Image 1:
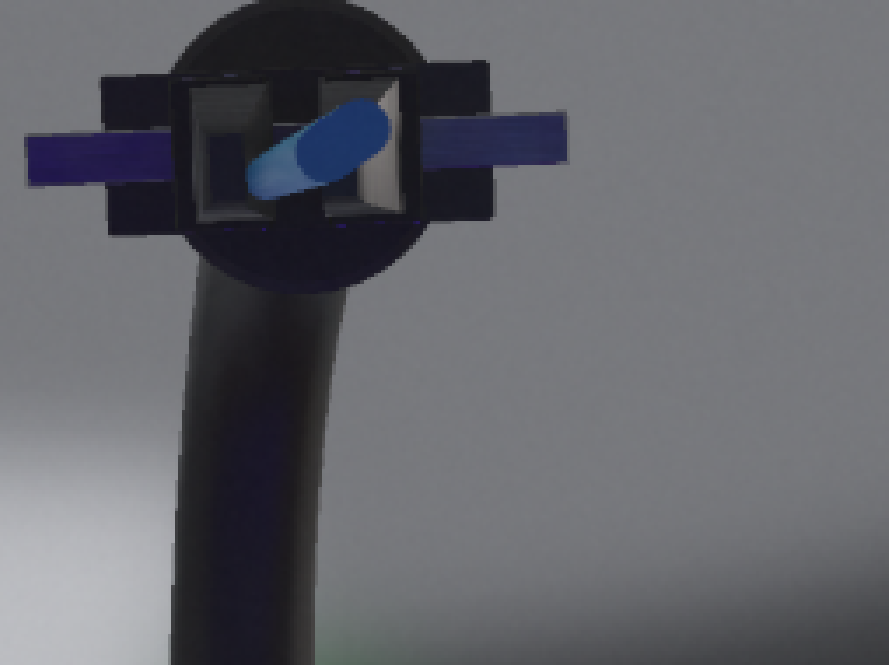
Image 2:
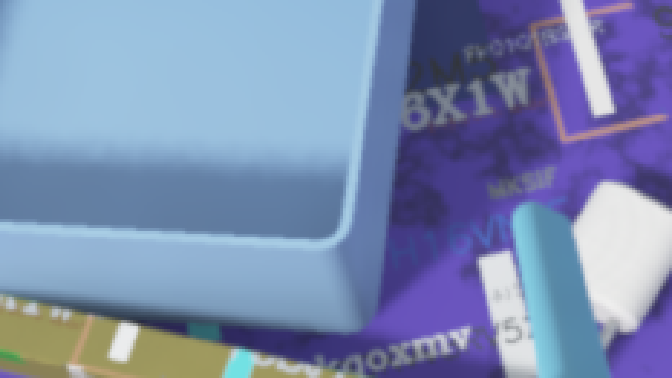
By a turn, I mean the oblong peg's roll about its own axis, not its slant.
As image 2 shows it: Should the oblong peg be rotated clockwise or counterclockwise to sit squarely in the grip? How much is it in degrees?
31° counterclockwise
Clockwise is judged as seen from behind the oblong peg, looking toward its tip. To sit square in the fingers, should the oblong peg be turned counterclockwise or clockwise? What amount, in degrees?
31° counterclockwise
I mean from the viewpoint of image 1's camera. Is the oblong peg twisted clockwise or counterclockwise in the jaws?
counterclockwise
